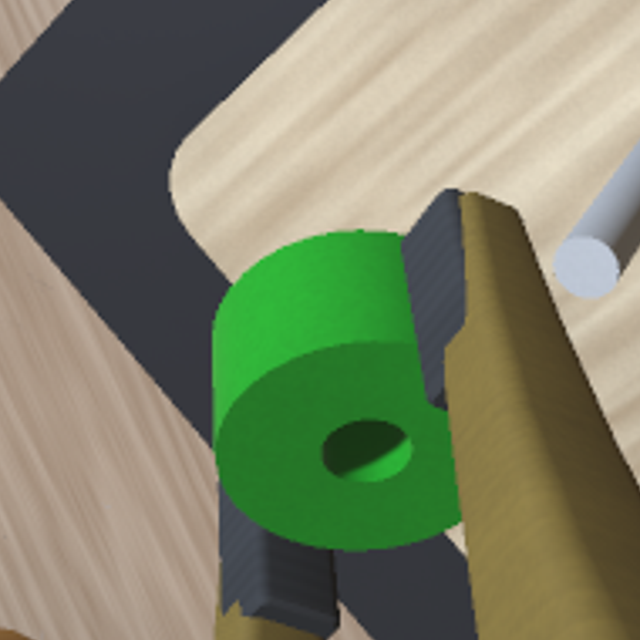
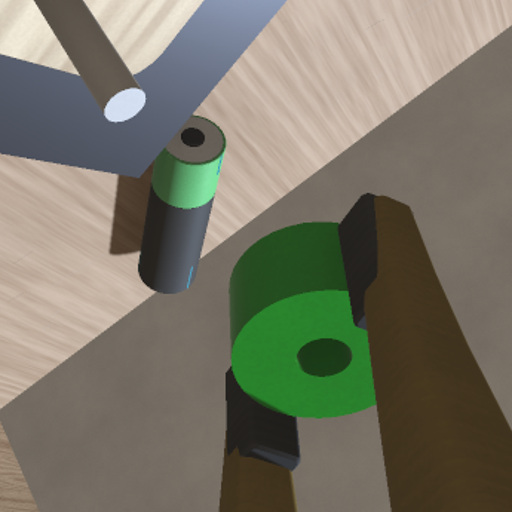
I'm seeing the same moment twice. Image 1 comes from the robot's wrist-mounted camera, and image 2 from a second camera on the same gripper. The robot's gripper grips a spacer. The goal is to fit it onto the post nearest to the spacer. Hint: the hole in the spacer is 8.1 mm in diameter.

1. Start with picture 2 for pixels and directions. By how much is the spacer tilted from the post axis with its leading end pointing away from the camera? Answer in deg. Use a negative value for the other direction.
26
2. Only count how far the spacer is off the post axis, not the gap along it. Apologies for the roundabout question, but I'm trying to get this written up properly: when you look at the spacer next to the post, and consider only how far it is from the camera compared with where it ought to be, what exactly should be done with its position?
Move it closer to the camera
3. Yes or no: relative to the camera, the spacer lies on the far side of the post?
Yes
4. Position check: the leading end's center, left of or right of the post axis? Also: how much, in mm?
Right, 9 mm
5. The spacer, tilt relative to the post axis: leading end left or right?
Right
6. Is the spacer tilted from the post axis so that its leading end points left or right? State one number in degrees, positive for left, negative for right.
-19
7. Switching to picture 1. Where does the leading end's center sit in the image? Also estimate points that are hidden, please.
[352, 335]
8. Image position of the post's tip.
[585, 267]
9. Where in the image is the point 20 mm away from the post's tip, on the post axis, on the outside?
[537, 338]
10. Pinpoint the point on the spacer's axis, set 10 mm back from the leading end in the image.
[361, 411]
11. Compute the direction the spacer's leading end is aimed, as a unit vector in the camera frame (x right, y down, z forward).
[-0.02, -0.60, 0.80]
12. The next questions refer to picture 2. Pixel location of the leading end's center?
[314, 286]
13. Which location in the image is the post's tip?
[125, 105]
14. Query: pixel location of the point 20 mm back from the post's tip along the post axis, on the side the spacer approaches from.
[179, 190]
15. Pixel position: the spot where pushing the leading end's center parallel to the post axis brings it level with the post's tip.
[191, 106]
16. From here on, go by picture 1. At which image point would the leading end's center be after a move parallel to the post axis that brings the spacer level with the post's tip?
[486, 191]
